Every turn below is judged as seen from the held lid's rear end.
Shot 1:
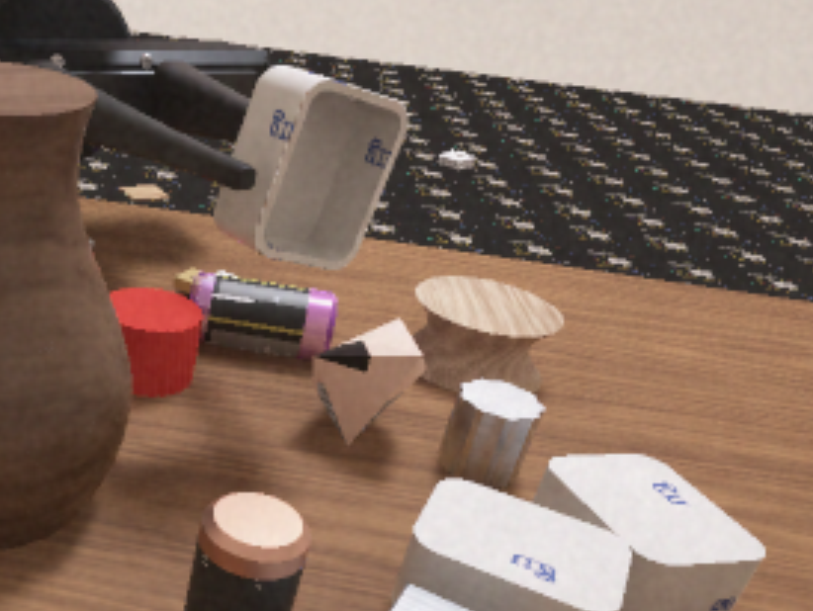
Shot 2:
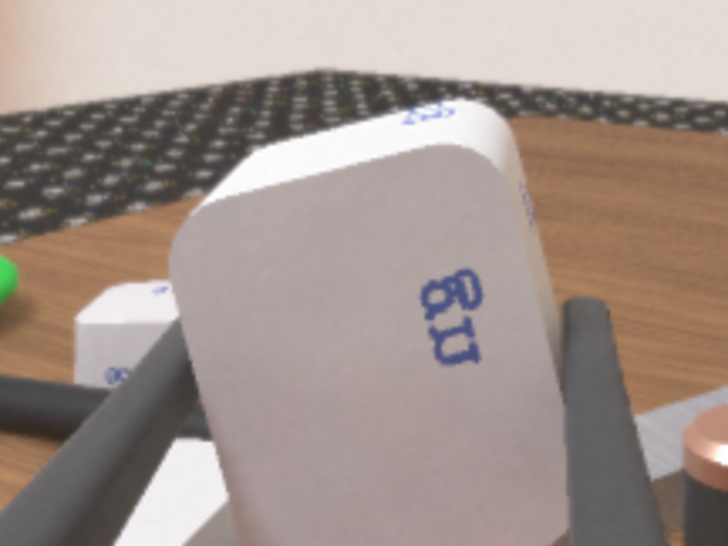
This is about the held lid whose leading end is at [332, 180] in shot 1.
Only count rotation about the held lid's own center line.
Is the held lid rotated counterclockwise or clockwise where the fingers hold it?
Counterclockwise

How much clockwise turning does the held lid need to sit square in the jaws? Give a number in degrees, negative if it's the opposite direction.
14
